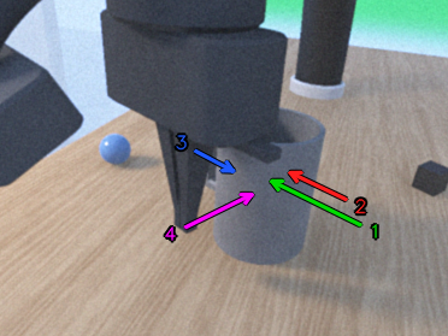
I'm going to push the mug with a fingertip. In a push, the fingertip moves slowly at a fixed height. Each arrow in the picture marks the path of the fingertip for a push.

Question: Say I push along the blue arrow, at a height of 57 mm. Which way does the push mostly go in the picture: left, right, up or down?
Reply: right

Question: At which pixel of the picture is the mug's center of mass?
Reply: (257, 186)

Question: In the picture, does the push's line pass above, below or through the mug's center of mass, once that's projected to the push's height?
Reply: Below it

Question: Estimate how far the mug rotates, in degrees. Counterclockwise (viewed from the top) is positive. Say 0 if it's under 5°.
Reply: 24
